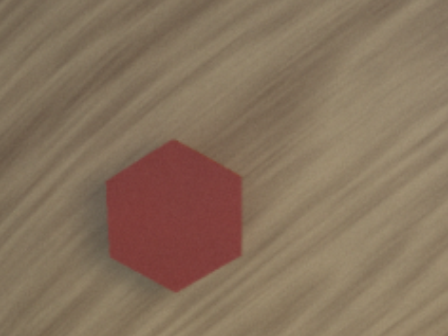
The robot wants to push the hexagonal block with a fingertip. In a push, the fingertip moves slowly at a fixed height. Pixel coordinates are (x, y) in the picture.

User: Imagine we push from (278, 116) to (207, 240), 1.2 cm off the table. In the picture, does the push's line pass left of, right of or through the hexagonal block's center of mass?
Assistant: Right of it

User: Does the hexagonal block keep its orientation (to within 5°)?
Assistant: No.
